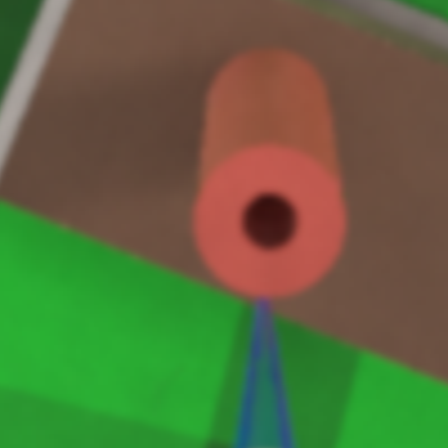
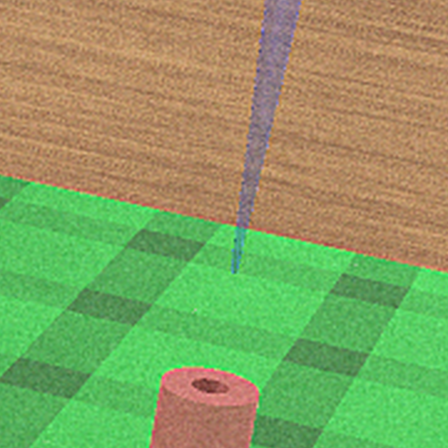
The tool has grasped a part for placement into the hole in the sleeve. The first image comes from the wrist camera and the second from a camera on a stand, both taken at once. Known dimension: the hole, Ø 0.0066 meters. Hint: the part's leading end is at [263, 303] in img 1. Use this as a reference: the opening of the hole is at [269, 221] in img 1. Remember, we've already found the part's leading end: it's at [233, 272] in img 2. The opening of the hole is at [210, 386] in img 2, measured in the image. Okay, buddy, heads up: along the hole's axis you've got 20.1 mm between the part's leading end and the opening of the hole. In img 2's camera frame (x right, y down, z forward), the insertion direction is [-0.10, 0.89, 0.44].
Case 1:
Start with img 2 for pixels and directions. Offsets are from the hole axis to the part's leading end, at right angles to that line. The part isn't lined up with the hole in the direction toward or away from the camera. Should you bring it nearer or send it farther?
Nearer

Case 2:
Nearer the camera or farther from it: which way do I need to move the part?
Nearer the camera.
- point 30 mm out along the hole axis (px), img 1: [270, 305]
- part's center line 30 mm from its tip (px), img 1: [264, 409]
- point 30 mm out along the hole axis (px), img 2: [240, 222]
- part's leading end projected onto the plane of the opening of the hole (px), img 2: [214, 380]
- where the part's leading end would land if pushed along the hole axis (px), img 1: [263, 246]
